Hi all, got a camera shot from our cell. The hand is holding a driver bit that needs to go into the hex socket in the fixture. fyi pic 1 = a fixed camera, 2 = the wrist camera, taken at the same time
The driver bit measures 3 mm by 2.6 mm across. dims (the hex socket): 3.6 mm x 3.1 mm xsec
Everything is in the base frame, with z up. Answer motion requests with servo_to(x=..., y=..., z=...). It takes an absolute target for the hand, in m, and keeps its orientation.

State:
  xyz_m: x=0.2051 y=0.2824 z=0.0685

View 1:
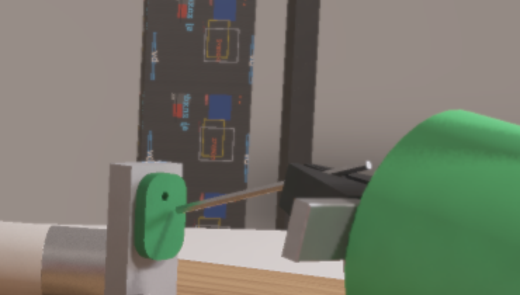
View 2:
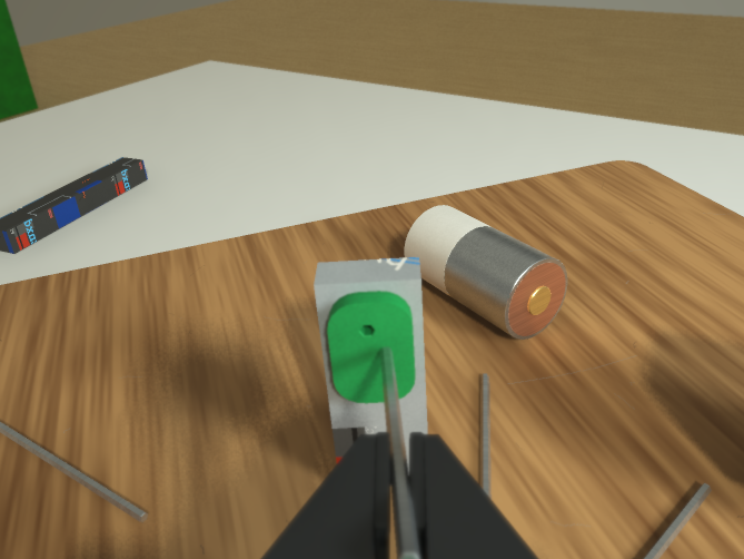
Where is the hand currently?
x=0.2051 y=0.2824 z=0.0685
